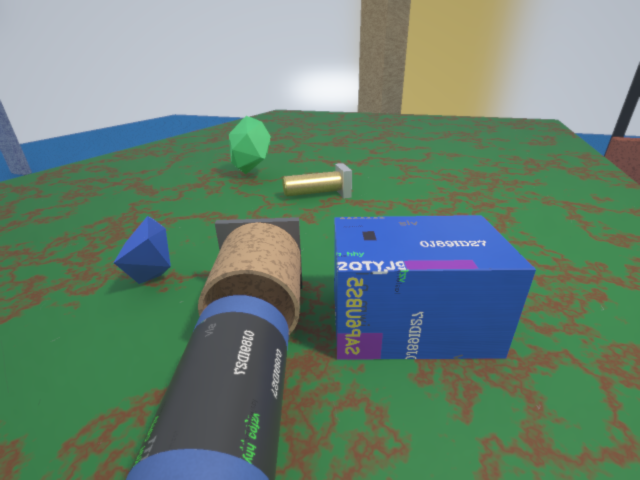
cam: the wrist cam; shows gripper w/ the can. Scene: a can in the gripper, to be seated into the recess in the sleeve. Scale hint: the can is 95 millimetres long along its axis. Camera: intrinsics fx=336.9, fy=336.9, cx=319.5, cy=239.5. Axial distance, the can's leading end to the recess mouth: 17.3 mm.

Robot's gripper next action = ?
Move the can 3 mm away from the viewer. Then slide it straight in.
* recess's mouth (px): (249, 311)
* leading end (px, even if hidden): (244, 329)
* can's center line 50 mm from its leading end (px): (221, 417)
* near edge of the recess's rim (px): (257, 274)
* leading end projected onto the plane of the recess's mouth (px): (249, 307)
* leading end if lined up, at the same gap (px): (244, 333)
